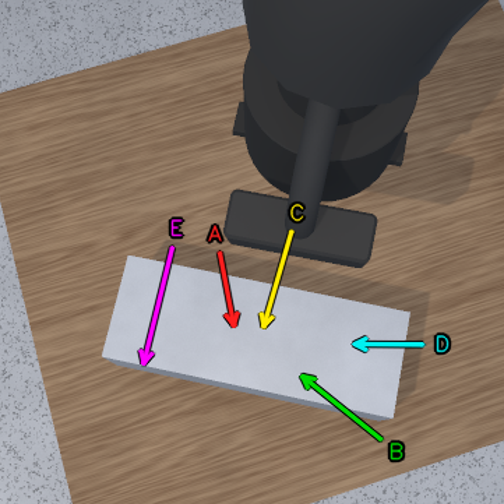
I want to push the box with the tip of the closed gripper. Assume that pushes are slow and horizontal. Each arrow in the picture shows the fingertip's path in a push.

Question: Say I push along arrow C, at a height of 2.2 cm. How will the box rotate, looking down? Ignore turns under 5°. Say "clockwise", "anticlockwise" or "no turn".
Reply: no turn
